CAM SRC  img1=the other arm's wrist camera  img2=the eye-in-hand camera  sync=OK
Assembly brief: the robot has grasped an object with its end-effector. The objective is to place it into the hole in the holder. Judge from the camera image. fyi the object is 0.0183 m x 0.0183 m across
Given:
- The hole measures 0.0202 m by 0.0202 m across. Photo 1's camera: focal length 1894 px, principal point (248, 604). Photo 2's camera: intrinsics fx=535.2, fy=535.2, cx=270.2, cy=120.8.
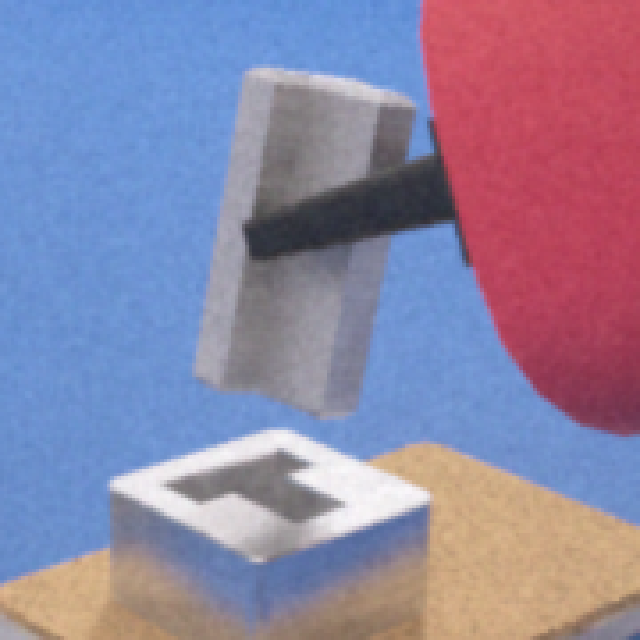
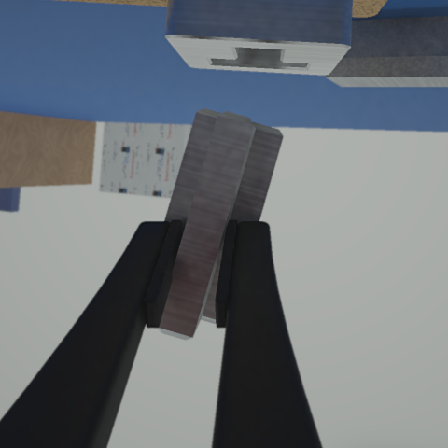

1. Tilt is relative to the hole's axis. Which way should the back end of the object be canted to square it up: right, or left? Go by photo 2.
It should be canted right.
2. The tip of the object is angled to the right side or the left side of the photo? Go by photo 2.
It is angled to the right side.
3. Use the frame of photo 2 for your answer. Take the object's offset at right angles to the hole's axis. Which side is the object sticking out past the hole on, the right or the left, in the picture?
left
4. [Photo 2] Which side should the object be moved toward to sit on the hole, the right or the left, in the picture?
right
